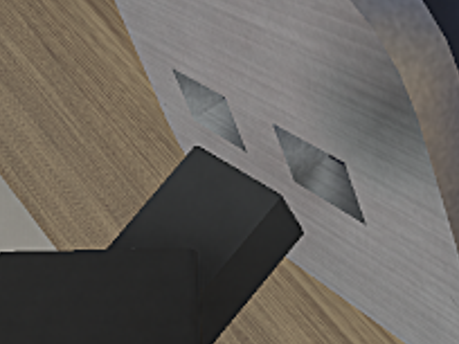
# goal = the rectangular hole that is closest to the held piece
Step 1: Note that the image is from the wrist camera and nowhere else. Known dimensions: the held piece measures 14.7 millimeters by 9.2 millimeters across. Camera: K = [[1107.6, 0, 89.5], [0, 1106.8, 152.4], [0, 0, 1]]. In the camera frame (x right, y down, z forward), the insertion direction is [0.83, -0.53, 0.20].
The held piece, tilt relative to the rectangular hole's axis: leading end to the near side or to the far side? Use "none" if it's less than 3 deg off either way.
near side
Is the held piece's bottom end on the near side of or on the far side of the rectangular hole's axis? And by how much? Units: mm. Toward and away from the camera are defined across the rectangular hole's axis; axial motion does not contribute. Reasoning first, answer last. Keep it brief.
Leading end at [250, 186], rectangular hole at [317, 172]
Gap along the axis ≈ 8.1 mm
Pushed straight in, it lands at [302, 152]
Its miss has a component of 1.1 px to the far side
Scale that way ≈ 2.83 px/mm
Offset = 1.1 / 2.83 = 0.4 mm
Final answer: far side, 0.4 mm
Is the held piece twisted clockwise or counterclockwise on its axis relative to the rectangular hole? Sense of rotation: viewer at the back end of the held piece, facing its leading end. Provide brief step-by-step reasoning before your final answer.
Across its leading end, its midline runs from [211, 163] to [292, 211]
Matched to the rectangular hole, that would run from [217, 171] to [286, 203]
So it's rolled about 15° clockwise
Final answer: clockwise
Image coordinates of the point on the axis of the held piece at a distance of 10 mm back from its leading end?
[199, 247]
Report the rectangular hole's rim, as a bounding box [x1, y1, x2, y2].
[271, 122, 366, 225]
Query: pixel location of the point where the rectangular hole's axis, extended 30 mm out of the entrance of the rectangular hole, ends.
[121, 305]
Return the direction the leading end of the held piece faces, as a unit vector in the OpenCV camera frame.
[0.65, -0.75, 0.15]
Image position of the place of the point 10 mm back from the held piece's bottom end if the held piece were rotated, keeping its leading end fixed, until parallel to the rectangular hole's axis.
[185, 230]
